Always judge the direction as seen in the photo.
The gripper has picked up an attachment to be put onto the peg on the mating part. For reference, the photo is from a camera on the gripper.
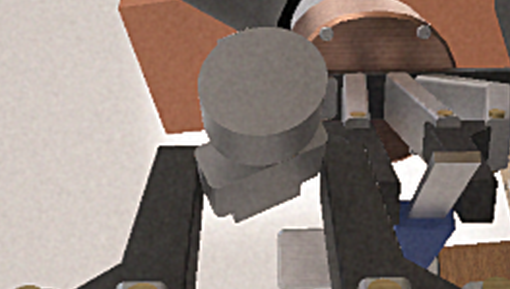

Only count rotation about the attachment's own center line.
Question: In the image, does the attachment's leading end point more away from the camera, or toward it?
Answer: Away

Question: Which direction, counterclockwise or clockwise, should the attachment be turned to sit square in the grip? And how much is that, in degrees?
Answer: 24° clockwise
